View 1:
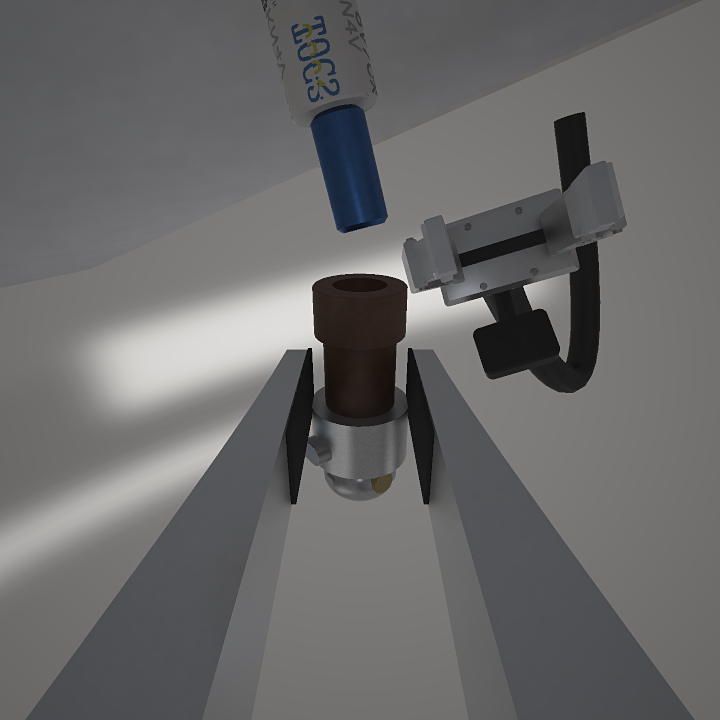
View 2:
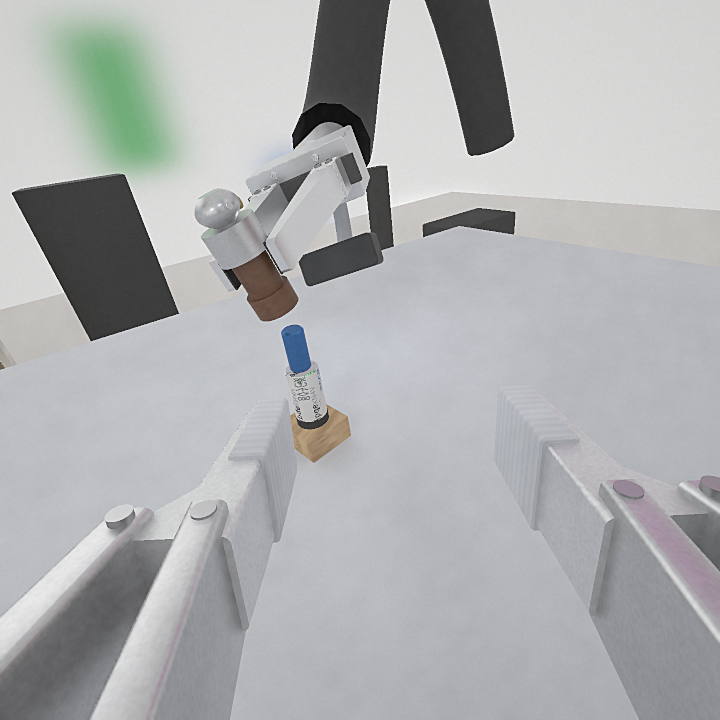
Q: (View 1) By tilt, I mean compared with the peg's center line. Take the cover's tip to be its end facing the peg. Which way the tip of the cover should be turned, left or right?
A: It should be turned to the left.
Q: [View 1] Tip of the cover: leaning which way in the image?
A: Right
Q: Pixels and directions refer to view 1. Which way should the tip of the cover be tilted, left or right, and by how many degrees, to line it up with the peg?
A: Left, 13.9 degrees
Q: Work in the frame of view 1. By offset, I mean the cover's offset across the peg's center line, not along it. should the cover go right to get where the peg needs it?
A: yes
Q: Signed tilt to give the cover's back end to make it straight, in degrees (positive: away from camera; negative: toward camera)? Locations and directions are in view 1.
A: -9.4°
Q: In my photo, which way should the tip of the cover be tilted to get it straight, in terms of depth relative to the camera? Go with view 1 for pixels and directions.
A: Away from the camera
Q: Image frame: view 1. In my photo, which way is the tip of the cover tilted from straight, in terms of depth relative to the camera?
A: Toward the camera
